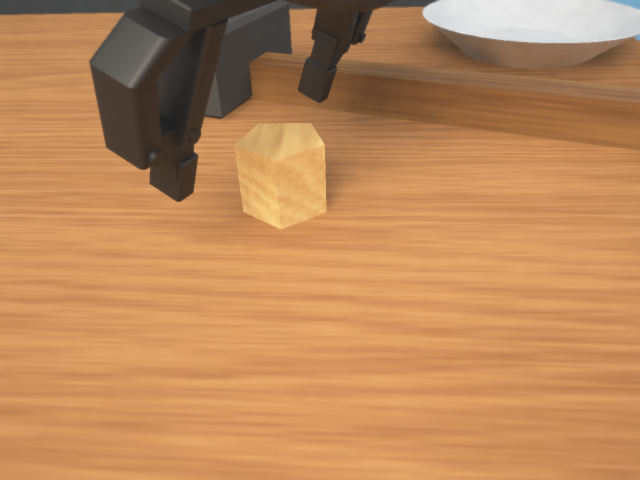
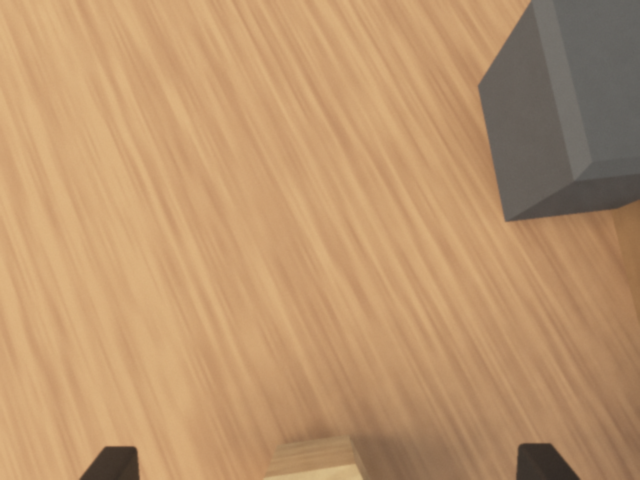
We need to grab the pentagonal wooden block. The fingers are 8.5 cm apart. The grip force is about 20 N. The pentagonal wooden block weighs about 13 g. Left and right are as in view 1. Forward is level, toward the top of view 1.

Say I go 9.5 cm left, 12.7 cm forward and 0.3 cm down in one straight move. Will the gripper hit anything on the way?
Yes
